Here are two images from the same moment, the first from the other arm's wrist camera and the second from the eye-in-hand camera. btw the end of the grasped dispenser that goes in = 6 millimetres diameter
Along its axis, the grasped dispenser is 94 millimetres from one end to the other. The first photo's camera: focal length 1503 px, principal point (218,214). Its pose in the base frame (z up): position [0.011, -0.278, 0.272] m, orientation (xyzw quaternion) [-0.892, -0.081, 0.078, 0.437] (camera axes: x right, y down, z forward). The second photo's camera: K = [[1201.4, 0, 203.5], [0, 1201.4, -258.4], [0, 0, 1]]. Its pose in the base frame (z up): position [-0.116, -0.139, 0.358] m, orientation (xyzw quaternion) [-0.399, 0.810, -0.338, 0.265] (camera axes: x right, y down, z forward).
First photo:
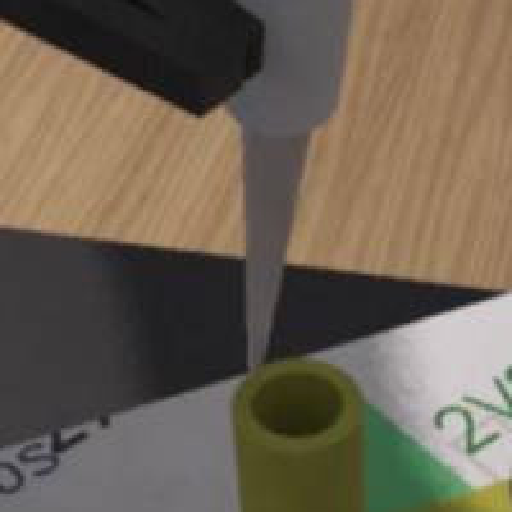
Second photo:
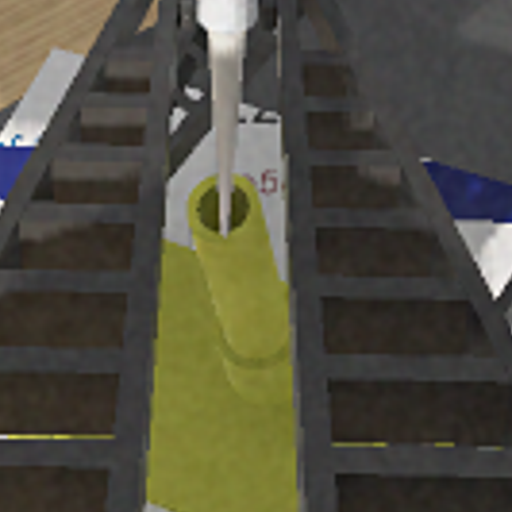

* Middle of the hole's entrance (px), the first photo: (297,403)
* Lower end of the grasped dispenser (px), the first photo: (255,371)
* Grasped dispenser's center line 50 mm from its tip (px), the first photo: (284,36)
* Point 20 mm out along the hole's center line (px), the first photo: (289,244)
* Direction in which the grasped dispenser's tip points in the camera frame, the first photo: [-0.02, 0.57, 0.82]
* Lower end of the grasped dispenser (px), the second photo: (224,233)
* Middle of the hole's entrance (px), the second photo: (223,207)
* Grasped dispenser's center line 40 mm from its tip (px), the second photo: (227,36)
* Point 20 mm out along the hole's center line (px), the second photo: (204,143)
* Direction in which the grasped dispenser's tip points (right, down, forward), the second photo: [0.00, 0.92, 0.40]
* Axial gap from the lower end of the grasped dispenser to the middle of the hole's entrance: 1 mm
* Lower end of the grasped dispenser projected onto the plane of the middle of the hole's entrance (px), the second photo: (225,237)
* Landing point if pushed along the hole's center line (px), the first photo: (255,380)

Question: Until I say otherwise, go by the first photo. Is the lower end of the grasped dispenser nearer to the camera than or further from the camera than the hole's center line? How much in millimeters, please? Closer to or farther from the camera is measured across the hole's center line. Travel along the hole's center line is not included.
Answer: Further, 4 mm

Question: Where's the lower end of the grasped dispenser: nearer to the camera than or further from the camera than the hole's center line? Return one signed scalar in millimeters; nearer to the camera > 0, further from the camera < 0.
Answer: -4

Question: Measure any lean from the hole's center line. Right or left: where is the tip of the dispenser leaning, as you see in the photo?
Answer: left

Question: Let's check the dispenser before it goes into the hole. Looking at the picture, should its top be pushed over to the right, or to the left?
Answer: Left

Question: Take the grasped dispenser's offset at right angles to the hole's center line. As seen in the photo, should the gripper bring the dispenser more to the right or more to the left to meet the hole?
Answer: It should bring it more to the right.

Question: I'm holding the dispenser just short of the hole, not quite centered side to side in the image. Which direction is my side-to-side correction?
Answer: Rightward.

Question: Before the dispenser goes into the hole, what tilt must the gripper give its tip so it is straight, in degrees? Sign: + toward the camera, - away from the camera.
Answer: +18°

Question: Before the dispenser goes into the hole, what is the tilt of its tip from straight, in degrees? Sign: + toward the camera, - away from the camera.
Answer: -18°
